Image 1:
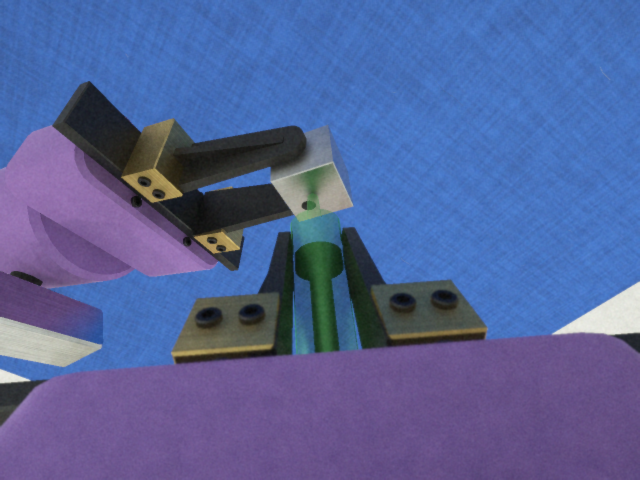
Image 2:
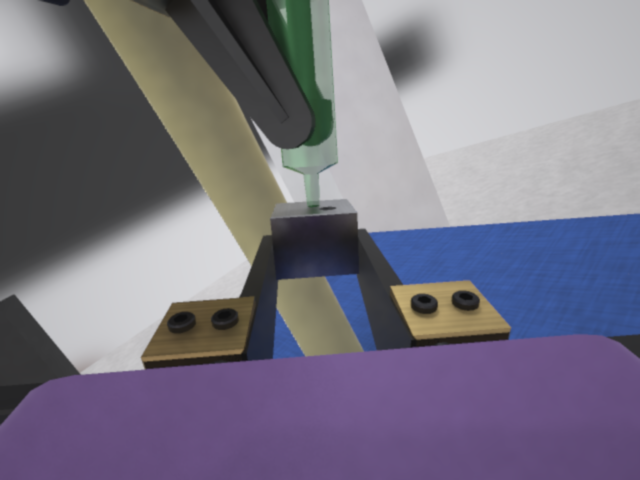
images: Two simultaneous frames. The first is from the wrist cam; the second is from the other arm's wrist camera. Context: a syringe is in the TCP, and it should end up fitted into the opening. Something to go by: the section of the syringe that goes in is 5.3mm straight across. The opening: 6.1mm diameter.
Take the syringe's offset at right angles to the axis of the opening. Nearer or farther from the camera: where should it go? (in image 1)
farther

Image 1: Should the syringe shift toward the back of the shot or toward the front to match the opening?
Toward the back

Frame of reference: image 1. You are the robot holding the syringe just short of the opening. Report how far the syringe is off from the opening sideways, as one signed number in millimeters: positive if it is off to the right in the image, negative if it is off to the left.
+2 mm

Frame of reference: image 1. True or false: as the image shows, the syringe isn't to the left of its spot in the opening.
True
